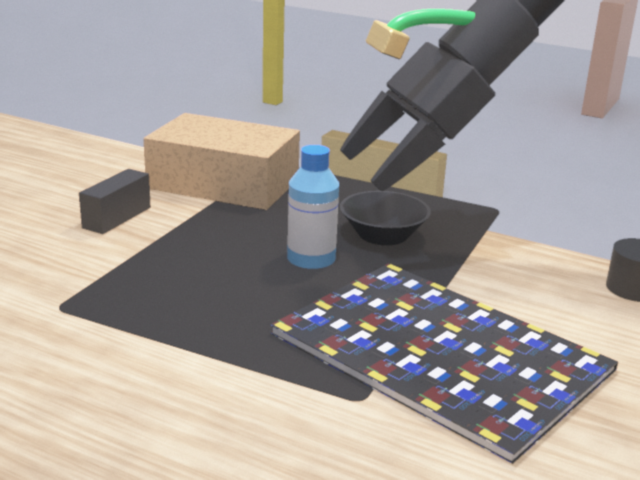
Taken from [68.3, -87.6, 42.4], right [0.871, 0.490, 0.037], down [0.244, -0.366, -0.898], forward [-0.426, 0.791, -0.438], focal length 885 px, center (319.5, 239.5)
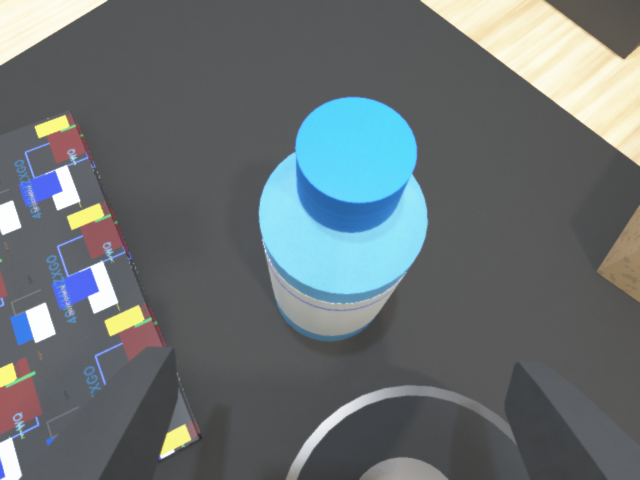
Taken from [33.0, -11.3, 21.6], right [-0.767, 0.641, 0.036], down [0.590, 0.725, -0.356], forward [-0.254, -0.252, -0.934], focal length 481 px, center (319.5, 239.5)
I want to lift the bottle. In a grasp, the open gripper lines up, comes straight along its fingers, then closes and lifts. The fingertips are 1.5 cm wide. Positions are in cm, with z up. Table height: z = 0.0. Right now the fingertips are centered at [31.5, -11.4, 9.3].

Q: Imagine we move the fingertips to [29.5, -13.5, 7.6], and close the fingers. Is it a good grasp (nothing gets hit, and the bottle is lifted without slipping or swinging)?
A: No
